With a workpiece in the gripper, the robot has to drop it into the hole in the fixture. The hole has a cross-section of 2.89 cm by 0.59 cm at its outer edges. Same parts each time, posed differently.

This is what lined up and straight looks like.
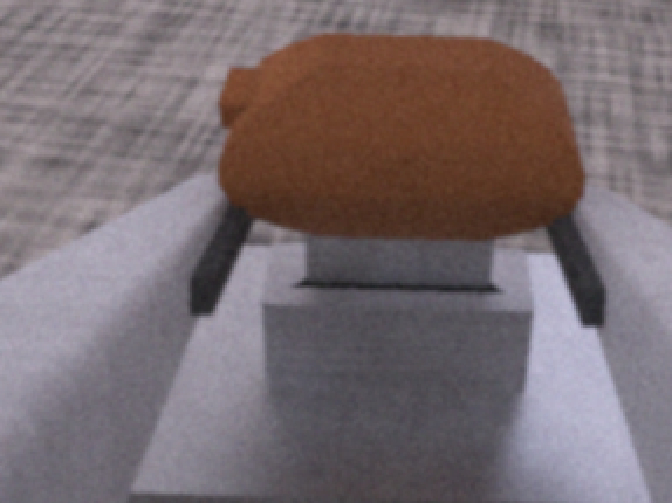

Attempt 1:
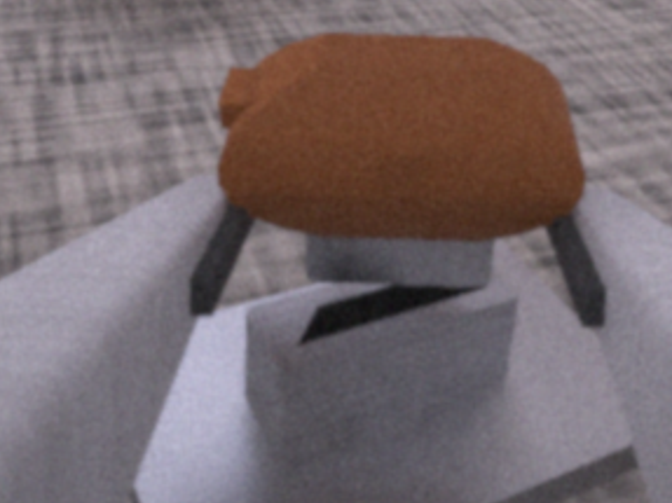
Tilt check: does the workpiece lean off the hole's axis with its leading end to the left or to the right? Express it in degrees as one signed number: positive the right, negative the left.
3
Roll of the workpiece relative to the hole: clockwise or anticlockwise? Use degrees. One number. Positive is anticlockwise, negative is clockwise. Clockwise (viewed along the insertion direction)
-29
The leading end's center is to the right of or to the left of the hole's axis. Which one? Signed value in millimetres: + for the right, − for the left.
1.3
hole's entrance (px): (386, 302)
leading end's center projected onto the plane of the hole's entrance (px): (397, 291)
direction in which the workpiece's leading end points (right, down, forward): [-0.03, 0.89, 0.45]

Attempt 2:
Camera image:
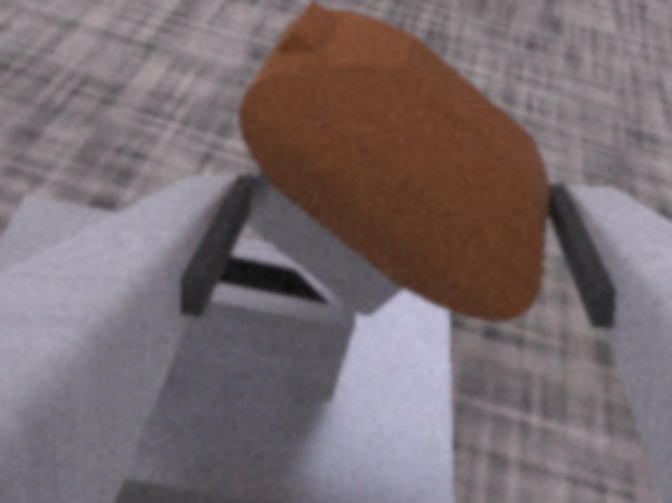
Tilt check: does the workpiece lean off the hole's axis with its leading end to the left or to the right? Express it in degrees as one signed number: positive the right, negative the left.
-26
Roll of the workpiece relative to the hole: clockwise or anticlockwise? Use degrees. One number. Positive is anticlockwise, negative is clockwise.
-9
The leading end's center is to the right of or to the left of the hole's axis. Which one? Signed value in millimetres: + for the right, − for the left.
8.7
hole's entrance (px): (231, 270)
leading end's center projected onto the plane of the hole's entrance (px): (293, 284)
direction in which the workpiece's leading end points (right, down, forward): [-0.64, 0.63, 0.43]

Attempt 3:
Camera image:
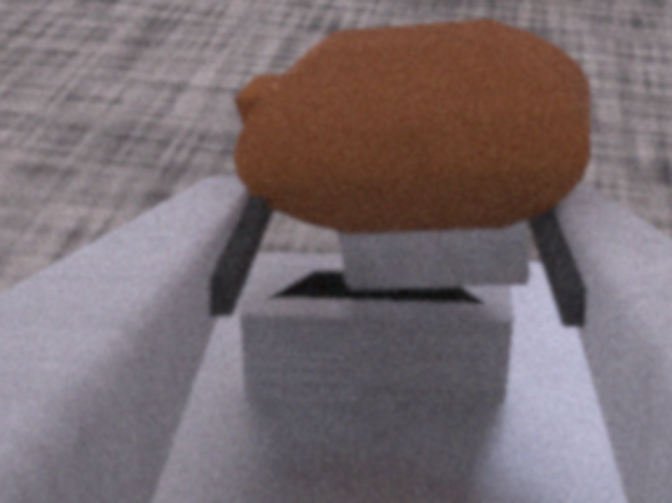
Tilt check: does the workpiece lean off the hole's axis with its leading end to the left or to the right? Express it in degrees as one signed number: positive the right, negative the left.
9
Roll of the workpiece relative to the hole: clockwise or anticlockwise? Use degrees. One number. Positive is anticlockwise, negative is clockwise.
-9
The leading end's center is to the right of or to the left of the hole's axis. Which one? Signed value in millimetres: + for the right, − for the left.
8.2
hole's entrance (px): (378, 285)
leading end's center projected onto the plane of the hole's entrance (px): (439, 291)
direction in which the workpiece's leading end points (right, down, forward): [0.13, 0.95, 0.28]

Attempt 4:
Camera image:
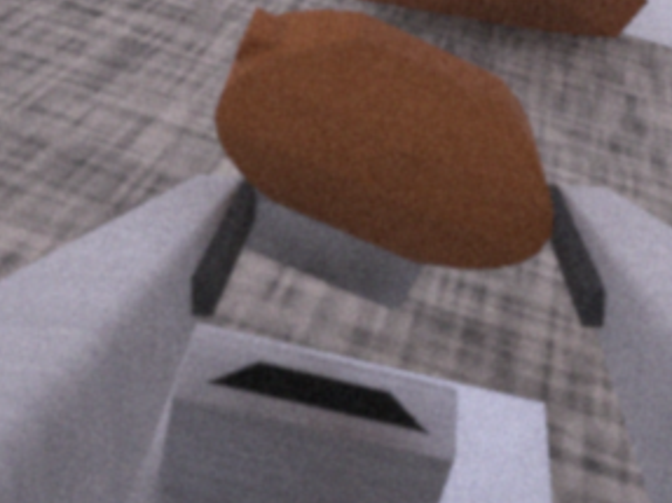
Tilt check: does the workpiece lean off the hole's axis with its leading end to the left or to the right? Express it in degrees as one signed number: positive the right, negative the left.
-14
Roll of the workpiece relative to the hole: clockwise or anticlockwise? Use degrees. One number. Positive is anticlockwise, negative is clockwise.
4
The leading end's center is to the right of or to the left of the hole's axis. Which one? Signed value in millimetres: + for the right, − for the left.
-4.9
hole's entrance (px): (321, 391)
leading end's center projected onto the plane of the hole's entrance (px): (300, 325)
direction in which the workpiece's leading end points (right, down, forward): [-0.46, 0.83, 0.32]

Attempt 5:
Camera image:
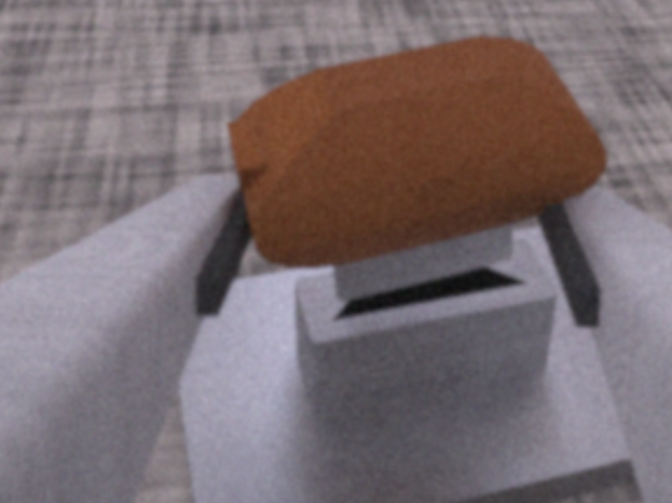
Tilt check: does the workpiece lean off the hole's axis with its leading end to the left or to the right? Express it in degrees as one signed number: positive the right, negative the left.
5
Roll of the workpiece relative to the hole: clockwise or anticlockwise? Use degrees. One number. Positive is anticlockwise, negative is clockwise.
-1
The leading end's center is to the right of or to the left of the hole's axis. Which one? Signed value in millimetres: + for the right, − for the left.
-0.8
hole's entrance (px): (426, 287)
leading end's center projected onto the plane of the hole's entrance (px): (420, 300)
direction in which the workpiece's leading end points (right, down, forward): [0.05, 0.81, 0.58]

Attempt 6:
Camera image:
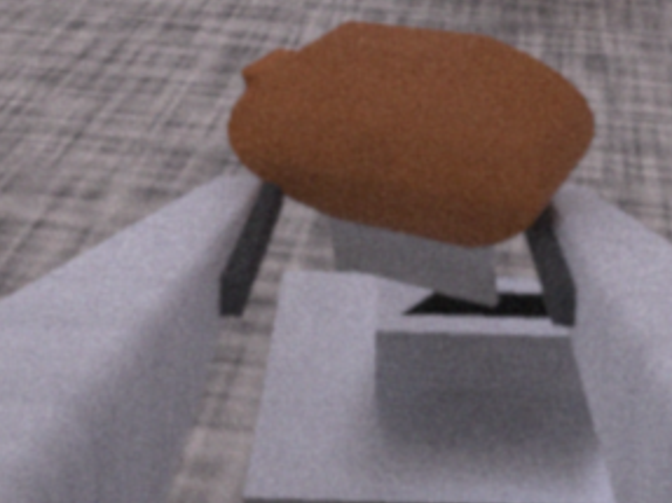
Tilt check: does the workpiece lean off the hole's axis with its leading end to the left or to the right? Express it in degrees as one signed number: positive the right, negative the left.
7
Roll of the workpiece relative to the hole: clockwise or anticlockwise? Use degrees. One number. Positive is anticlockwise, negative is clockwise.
-28
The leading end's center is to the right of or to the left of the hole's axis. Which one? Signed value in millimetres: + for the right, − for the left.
-10.7
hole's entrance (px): (494, 304)
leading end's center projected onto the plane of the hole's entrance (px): (416, 363)
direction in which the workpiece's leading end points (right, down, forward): [0.08, 0.94, 0.34]

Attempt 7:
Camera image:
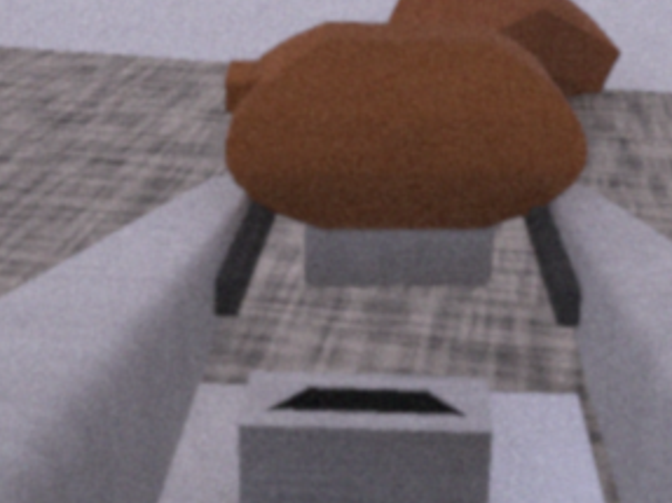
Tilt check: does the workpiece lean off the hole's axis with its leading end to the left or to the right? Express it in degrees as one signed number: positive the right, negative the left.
-1
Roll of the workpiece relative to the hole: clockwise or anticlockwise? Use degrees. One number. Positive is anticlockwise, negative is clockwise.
5
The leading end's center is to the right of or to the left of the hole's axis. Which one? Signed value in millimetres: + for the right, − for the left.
3.8
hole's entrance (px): (367, 400)
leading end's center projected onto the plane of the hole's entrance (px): (393, 426)
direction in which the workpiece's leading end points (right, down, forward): [-0.04, 0.96, 0.27]
